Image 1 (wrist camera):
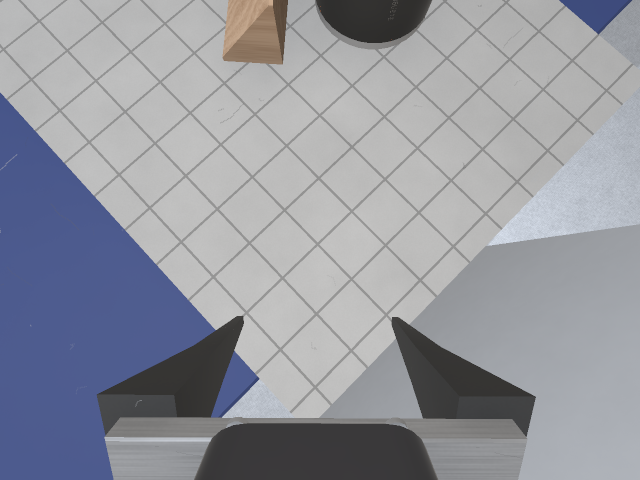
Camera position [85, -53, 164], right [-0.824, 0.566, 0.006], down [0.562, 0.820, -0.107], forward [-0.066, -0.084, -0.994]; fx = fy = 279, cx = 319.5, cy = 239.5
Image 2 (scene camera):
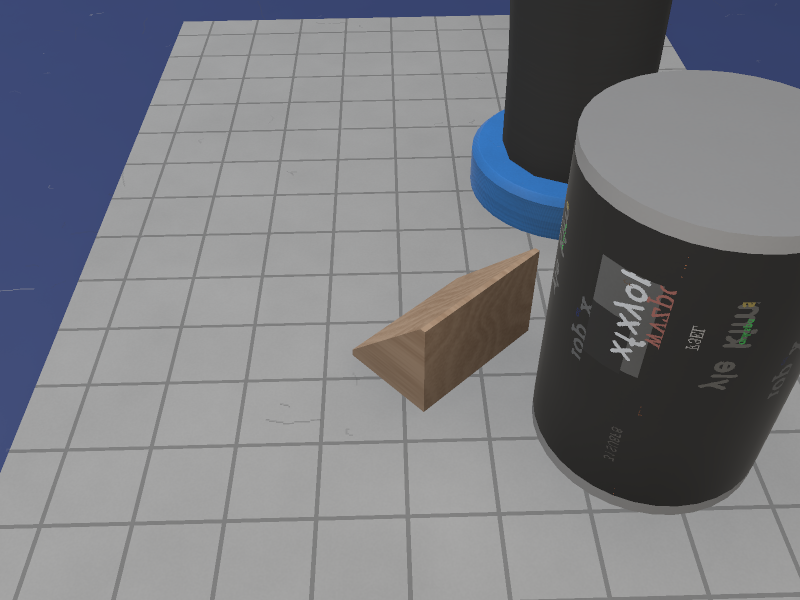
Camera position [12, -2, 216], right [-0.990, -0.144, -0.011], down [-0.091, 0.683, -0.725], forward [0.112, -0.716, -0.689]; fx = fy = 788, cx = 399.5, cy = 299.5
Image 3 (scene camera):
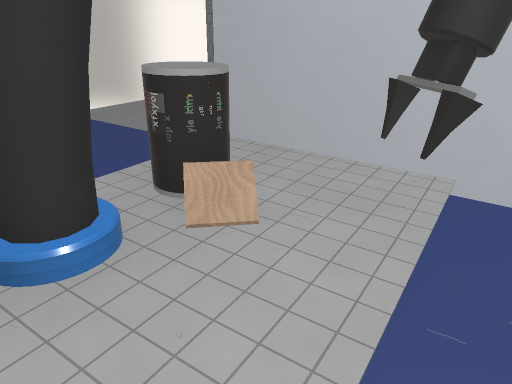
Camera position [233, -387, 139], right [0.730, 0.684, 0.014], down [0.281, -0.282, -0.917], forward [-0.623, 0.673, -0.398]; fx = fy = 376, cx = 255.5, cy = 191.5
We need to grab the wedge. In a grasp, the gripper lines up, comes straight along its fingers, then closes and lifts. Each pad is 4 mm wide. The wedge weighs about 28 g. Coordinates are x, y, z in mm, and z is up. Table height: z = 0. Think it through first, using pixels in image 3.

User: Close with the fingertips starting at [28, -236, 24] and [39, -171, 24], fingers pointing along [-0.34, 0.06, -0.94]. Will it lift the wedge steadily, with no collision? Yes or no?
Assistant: Open fingertips: [189, 199] and [260, 180]
Their height above the table: 24 mm
Way in: clear.
The fingers overlap it by 6 mm from their tips.
They meet a corner or a slope.
That's too steep for friction to hold.
Answer: No
